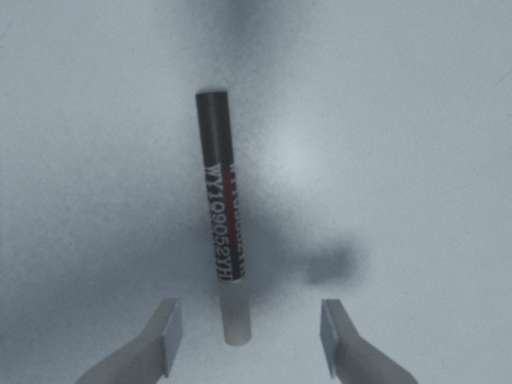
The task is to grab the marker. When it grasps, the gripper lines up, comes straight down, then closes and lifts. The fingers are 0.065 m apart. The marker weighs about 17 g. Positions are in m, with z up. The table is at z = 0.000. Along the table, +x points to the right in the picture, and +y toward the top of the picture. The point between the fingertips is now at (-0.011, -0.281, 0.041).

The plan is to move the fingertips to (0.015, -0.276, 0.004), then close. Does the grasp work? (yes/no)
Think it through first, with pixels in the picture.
Open fingertips: (240, 269) and (353, 269)
Their height above the table: 0.004 m
Way in: a finger hits the marker at (231, 294).
Answer: no

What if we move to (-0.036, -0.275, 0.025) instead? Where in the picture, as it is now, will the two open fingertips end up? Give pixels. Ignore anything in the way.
(140, 286) and (265, 287)

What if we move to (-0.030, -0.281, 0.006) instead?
(162, 279) and (274, 279)
